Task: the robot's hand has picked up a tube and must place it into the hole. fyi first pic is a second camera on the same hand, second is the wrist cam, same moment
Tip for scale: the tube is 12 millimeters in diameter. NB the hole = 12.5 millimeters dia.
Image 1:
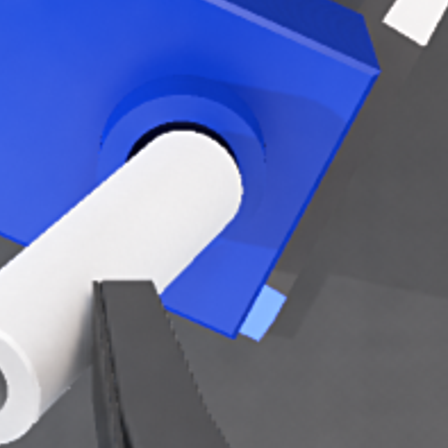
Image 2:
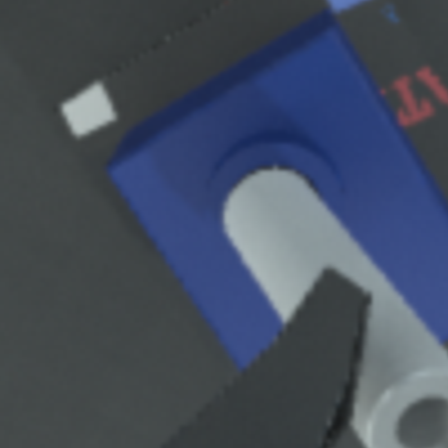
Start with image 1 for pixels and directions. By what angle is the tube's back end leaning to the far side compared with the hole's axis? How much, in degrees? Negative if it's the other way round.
2

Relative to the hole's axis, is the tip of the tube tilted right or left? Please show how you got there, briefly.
Tip at [188, 183]
30 mm back along its center line: [74, 290]
If it were straight, that would be at [187, 290]
The difference has a component of 113.4 px left
At about 10.72 px/mm, that's 113.4 / 10.72 = 10.6 mm
Its back end leans asin(10.6 / 30) = 21° that way, so its tip points right
Answer: right

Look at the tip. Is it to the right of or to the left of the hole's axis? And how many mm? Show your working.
Tip at [188, 183], hole at [181, 175]
Gap along the axis ≈ 2.3 mm
Pushed straight in, it lands at [188, 176]
Its miss has a component of 7.7 px right
Scale that way ≈ 9.27 px/mm
Offset = 7.7 / 9.27 = 0.8 mm
Answer: right, 0.8 mm
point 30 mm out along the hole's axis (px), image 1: [178, 280]
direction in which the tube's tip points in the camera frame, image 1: [0.46, -0.34, 0.82]
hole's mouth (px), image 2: [275, 211]
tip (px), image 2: [269, 212]
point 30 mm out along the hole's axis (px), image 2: [270, 284]
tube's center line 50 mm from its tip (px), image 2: [422, 420]
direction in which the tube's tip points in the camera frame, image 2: [-0.36, -0.40, 0.84]
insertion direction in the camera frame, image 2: [-0.05, -0.26, 0.97]
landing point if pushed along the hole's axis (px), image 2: [270, 207]

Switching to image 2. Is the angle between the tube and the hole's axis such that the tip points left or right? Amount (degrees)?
left, 19 deg
